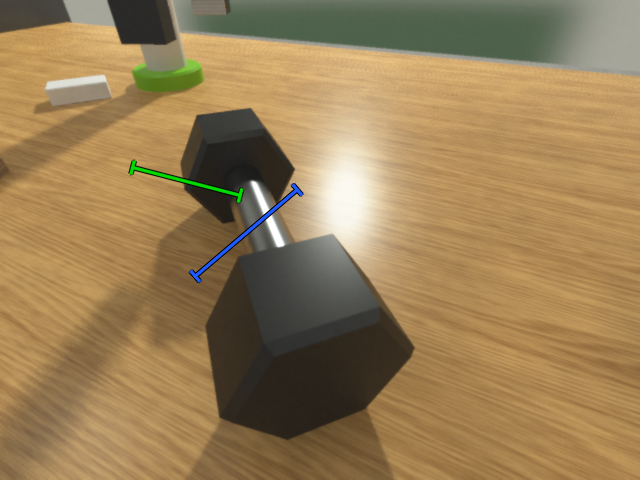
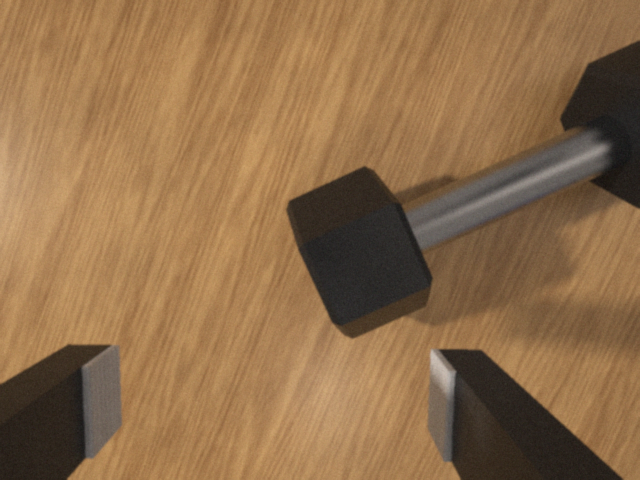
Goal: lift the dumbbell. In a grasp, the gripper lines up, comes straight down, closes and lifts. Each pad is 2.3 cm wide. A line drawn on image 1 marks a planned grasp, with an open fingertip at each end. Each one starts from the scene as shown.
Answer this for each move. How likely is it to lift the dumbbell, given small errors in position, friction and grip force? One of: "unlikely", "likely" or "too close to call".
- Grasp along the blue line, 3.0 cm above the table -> unlikely
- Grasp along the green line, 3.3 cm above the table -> unlikely
